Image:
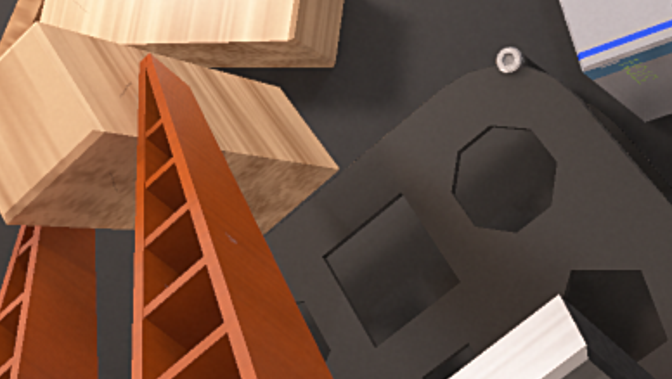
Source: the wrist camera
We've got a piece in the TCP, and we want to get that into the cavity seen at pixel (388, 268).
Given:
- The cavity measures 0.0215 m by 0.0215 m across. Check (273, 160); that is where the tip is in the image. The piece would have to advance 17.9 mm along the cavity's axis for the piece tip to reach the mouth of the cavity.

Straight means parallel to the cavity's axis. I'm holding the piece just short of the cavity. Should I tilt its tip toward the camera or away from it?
Toward the camera.
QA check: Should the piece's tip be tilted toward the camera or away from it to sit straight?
The tip should be tilted 10° toward the camera.
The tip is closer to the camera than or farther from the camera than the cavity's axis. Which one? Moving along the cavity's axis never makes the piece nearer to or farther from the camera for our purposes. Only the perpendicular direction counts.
Farther
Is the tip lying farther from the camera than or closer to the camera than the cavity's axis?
Farther
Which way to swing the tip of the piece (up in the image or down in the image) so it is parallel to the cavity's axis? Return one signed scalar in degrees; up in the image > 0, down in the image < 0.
-7
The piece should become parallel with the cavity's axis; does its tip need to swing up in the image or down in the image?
Down
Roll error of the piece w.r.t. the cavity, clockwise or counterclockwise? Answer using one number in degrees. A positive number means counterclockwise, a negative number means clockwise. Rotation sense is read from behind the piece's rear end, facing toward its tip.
1
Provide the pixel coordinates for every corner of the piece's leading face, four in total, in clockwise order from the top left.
(215, 153), (280, 94), (335, 168), (266, 228)
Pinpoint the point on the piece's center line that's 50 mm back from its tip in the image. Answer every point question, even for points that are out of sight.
(142, 140)
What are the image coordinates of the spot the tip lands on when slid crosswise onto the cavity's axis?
(342, 251)
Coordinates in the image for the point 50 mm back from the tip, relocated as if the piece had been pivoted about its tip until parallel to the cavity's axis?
(116, 91)
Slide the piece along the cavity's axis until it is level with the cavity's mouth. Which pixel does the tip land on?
(319, 181)
